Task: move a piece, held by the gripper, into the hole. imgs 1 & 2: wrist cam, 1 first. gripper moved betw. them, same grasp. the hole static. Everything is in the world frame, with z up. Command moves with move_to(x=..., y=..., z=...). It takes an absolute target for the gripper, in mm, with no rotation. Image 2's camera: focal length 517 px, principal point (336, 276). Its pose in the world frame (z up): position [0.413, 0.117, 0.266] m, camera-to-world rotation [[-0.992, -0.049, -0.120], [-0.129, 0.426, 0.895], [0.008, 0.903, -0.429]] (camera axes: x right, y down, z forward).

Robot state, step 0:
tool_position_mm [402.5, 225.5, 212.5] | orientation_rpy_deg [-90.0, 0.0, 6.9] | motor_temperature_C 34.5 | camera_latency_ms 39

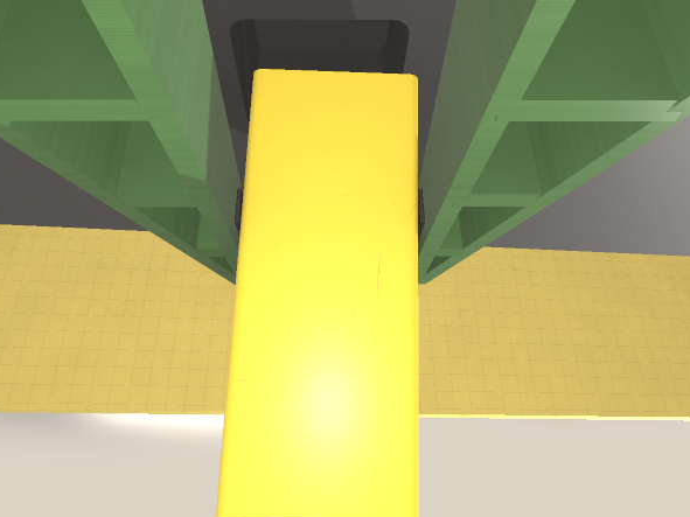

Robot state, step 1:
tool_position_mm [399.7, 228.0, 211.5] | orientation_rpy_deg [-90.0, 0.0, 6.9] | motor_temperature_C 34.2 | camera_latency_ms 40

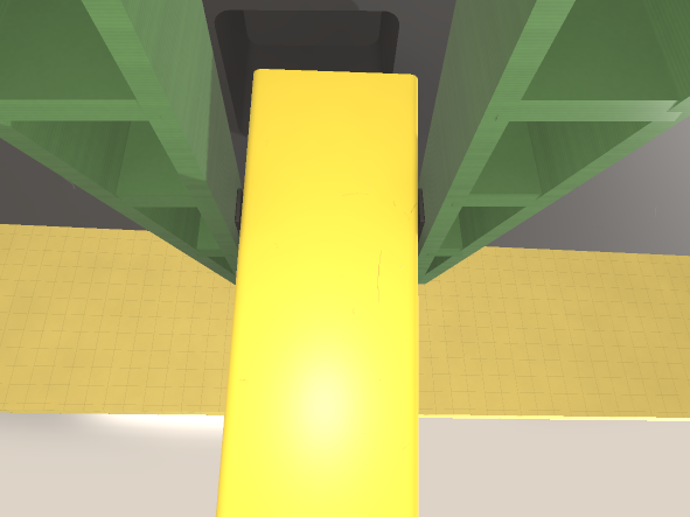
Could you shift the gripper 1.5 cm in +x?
move_to(x=414.7, y=228.0, z=211.5)

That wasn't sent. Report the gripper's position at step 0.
[402.5, 225.5, 212.5]
